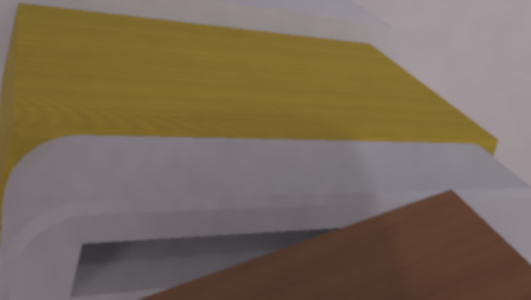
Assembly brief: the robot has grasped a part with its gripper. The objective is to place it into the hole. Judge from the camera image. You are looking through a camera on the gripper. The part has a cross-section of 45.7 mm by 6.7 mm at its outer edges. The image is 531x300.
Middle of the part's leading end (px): (309, 259)
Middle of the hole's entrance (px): (254, 256)
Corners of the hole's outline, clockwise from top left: (82, 243), (396, 224), (384, 265), (69, 297)
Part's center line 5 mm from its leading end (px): (323, 283)
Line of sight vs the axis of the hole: 41°
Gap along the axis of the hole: 8.1 mm
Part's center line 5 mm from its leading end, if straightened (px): (323, 283)
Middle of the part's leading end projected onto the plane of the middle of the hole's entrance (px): (288, 224)
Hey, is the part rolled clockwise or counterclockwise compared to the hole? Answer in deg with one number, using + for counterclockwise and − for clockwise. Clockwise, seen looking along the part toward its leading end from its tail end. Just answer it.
17
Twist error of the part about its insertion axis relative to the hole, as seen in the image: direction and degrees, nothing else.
counterclockwise 17°
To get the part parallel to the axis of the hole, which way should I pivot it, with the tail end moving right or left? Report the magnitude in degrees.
0°
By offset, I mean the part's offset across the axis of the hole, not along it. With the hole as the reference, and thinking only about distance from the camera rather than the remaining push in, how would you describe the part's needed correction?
Further from the camera
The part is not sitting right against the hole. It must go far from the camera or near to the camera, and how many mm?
Far from the camera, by 1.3 mm.
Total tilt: 0°
